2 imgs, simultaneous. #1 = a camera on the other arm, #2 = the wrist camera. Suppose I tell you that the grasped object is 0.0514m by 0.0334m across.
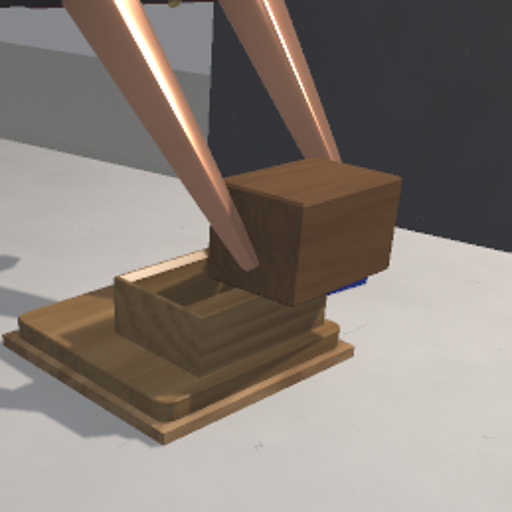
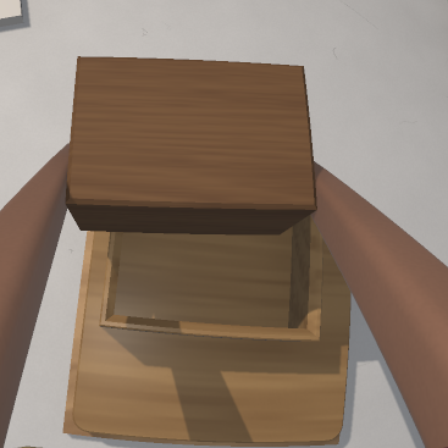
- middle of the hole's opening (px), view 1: (223, 273)
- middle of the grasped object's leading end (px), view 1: (299, 274)
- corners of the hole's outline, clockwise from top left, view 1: (128, 276), (241, 241), (315, 269), (202, 311)
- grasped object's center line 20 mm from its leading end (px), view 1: (306, 213)
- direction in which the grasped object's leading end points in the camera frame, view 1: [-0.05, 0.89, 0.45]
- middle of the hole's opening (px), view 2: (220, 258)
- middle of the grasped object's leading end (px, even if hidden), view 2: (181, 172)
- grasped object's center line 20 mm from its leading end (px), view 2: (189, 146)
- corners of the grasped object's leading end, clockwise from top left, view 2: (91, 114), (269, 120), (274, 232), (84, 227)
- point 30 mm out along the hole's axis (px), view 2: (250, 237)
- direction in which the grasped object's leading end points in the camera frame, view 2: [0.00, 0.32, 0.95]
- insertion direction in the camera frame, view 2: [-0.05, 0.34, 0.94]
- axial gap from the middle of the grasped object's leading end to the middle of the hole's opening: 3 mm
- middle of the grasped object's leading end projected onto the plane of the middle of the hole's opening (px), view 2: (179, 176)
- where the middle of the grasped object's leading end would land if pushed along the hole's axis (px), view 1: (298, 284)
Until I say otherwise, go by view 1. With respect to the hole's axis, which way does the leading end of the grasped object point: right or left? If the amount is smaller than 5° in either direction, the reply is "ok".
ok
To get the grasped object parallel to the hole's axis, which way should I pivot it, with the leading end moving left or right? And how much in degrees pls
right, 1°
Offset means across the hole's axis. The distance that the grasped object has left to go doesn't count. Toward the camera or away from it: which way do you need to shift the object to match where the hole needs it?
Away
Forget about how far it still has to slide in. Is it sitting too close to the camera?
Yes
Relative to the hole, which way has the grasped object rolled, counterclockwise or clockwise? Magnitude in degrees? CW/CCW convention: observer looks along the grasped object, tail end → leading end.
counterclockwise, 4°
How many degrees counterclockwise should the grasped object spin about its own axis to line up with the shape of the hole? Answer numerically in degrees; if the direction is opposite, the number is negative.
-4
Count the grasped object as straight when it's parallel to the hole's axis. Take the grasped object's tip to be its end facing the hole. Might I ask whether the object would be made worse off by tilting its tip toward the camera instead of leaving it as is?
Yes
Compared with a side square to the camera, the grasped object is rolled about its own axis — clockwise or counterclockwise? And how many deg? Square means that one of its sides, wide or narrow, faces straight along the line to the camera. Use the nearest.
clockwise, 35°
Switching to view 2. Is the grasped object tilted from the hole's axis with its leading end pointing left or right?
right
